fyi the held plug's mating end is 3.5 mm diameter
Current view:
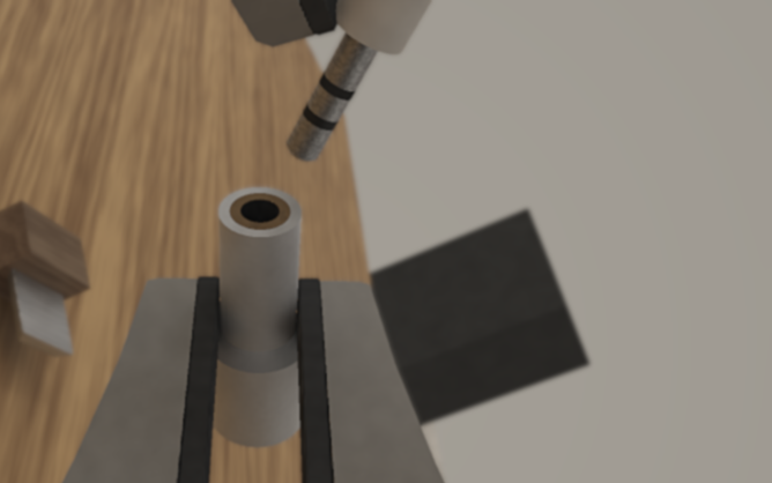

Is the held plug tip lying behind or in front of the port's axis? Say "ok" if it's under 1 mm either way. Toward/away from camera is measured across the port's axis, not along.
Behind

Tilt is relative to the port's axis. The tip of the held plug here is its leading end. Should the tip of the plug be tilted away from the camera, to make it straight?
Yes

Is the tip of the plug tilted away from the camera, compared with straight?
No

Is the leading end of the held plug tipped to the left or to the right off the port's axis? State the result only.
Left
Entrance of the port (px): (260, 211)
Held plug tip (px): (299, 154)
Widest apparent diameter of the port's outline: 39 px
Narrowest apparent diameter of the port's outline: 23 px
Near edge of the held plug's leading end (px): (299, 160)
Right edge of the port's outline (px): (279, 211)
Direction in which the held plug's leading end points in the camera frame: [-0.43, 0.69, 0.58]
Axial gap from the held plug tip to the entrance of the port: 2.5 mm
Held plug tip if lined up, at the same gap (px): (260, 189)
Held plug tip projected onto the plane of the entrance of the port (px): (298, 175)
